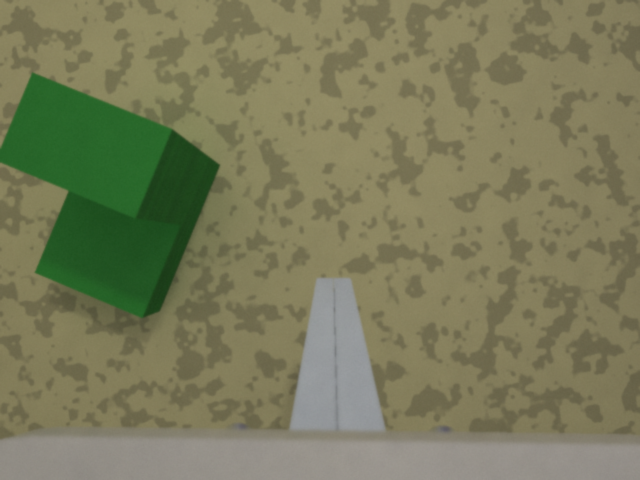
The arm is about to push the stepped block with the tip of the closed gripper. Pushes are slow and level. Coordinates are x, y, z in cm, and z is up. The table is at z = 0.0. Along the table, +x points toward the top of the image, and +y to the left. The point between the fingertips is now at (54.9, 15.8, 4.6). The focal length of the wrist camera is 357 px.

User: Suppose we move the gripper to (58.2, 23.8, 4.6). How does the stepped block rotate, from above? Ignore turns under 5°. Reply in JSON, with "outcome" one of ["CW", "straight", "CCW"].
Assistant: {"outcome": "straight"}

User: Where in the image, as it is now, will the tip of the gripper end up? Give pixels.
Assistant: (114, 191)

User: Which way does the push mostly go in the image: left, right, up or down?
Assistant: left

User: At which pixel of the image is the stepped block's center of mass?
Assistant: (124, 190)

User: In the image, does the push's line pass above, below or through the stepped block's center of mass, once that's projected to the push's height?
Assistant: Through it
